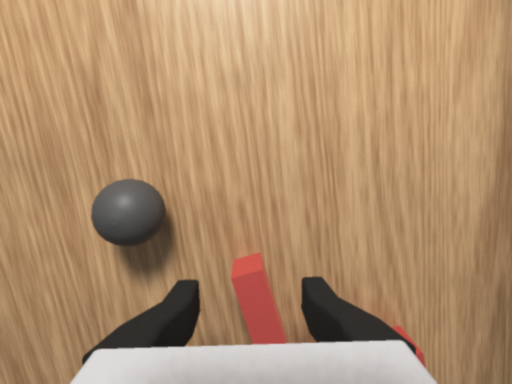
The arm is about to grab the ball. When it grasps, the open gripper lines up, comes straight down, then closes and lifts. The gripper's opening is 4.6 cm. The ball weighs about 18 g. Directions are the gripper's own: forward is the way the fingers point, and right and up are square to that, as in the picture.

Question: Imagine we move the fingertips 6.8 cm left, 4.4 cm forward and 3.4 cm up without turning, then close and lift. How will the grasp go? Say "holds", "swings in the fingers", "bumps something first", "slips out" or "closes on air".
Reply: holds

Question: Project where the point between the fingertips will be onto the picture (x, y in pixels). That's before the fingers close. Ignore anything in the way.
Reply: [133, 202]

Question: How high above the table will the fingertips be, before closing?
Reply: 1.6 cm
